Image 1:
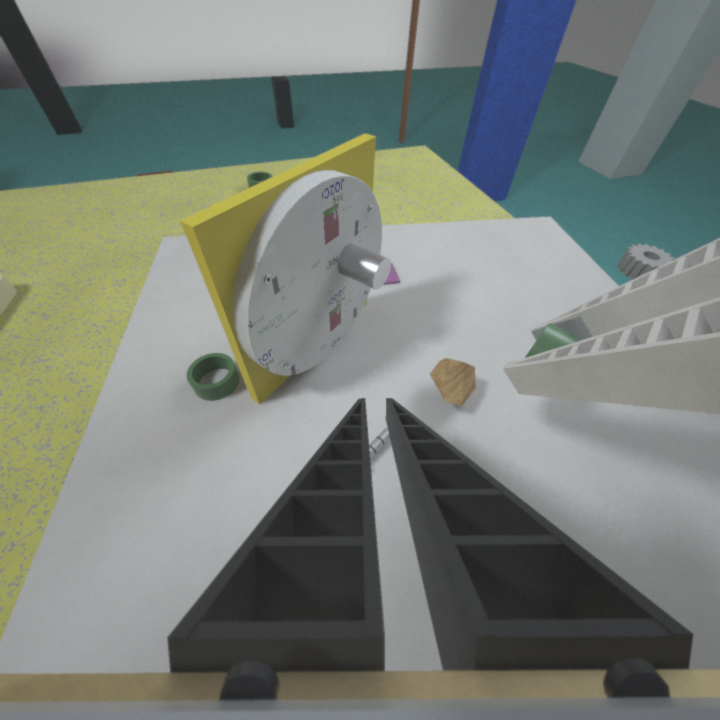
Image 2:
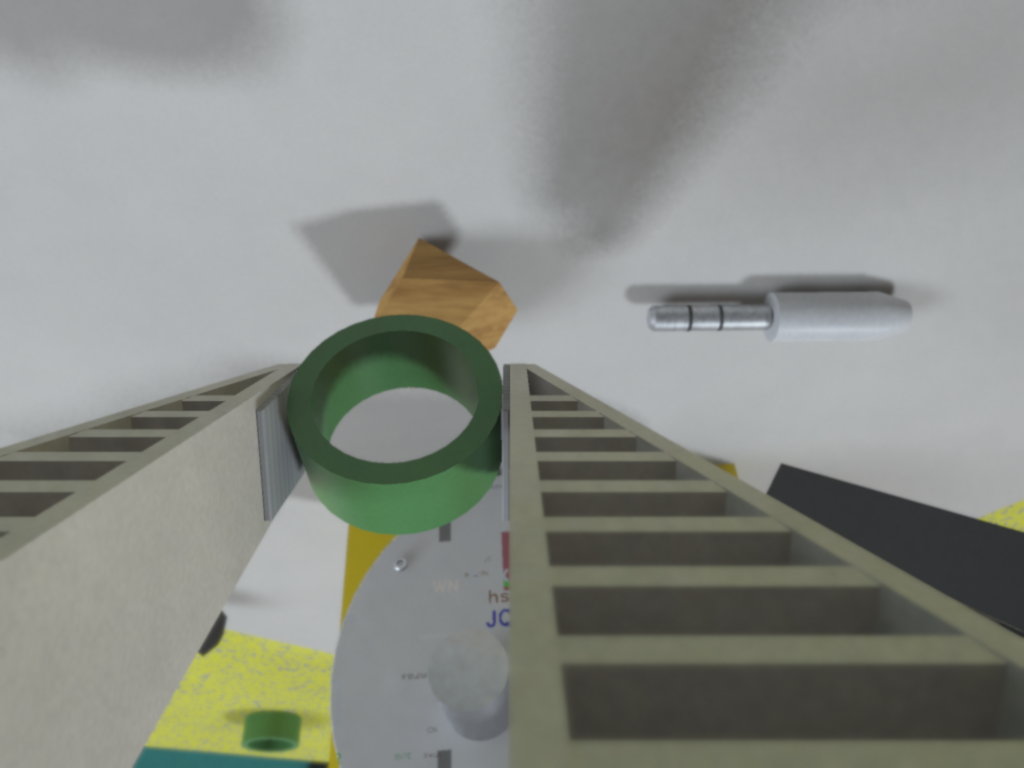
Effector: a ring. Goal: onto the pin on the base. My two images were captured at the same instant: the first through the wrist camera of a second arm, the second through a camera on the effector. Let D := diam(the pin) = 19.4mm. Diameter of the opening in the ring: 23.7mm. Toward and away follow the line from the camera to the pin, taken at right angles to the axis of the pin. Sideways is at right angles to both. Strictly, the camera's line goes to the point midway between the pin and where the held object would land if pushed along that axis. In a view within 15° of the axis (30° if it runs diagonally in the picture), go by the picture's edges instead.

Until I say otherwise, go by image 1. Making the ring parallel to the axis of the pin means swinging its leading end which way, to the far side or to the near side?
near side
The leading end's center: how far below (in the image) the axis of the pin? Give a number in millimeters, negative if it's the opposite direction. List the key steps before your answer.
Leading end at (531, 349), pin at (382, 274)
Gap along the axis ≈ 90.4 mm
Pushed straight on, it lands at (379, 281)
Its miss has a component of 7.5 px toward the bottom of the picture
Scale that way ≈ 1.75 px/mm
Offset = 7.5 / 1.75 = 4.3 mm
So: 4.3
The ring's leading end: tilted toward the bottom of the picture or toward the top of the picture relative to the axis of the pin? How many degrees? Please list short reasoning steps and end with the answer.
Leading end at (531, 349)
10 mm back along its center line: (550, 359)
If it were straight, that would be at (551, 358)
The difference has a component of 1.6 px toward the bottom of the picture
At about 2.12 px/mm, that's 1.6 / 2.12 = 0.8 mm
Its tail end leans asin(0.8 / 10) = 5° that way, so its leading end points toward the top of the picture
So: 5° up
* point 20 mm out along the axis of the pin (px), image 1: (411, 287)
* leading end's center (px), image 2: (405, 447)
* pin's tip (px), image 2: (468, 669)
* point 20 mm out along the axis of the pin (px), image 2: (456, 638)
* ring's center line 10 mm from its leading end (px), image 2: (398, 408)
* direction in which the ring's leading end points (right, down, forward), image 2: [0.00, 0.63, 0.78]
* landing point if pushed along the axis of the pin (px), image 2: (477, 652)
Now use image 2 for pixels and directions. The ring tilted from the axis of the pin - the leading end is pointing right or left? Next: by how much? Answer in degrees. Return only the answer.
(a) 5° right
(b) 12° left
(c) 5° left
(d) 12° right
c
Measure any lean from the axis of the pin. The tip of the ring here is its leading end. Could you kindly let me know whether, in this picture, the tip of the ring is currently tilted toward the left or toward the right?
The tip is tilted toward the left.
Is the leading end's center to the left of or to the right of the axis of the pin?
right
